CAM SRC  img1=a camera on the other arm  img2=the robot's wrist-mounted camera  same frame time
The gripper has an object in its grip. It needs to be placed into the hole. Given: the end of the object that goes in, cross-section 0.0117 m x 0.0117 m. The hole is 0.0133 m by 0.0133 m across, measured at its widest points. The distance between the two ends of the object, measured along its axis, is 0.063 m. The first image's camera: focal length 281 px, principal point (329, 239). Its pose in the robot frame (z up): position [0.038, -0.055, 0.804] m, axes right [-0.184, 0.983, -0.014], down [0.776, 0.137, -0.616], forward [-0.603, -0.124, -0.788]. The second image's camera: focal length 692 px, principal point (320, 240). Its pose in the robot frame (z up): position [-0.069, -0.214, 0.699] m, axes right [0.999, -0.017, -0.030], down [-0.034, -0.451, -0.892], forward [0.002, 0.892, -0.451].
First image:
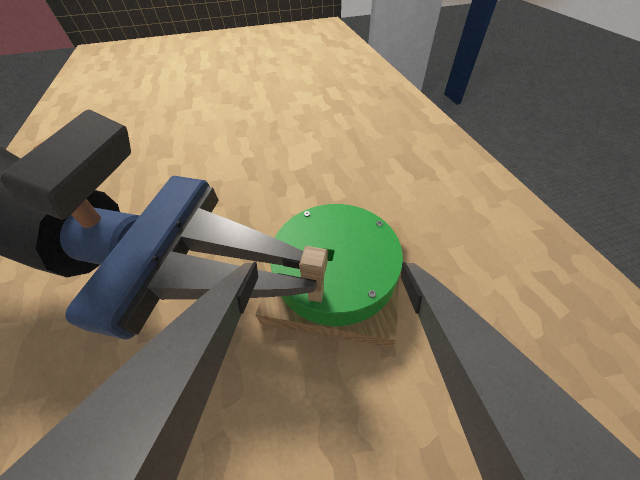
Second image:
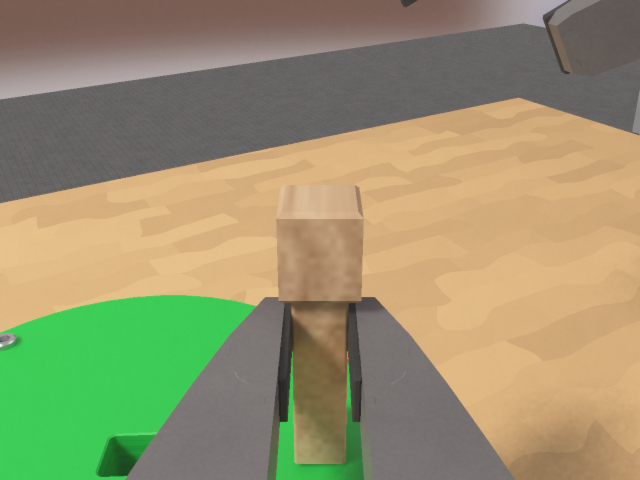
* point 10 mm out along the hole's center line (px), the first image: (326, 248)

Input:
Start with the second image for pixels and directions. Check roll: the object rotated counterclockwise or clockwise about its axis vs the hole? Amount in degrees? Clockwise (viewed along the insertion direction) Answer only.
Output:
clockwise, 1°
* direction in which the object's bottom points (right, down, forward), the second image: [0.00, 0.90, 0.43]
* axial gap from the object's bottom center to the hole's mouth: 0.4 mm
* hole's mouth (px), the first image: (326, 254)
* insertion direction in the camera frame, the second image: [0.03, 0.89, 0.45]
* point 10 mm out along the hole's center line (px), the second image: (124, 420)
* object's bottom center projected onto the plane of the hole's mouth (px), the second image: (320, 448)
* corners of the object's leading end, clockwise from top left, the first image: (311, 288), (323, 291), (321, 302), (309, 299)
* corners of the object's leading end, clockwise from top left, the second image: (297, 432), (342, 432), (343, 463), (296, 463)
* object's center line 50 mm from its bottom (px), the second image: (319, 258)

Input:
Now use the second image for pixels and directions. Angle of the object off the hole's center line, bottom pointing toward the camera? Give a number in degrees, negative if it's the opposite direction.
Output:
1

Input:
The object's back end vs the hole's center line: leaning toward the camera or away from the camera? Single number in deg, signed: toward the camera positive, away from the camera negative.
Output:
-1
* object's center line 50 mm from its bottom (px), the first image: (314, 266)
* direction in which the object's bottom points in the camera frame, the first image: [-0.01, 0.59, 0.81]
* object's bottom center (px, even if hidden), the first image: (316, 295)

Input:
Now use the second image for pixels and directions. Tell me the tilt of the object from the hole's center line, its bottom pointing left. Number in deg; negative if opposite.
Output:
2
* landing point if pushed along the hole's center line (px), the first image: (316, 295)
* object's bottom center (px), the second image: (319, 447)
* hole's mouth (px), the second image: (131, 453)

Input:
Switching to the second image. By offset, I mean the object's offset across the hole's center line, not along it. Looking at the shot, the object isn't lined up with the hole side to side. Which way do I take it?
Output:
Left

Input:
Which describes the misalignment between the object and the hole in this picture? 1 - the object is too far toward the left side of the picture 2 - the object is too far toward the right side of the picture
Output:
2

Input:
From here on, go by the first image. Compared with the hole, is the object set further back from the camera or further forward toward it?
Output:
Further forward
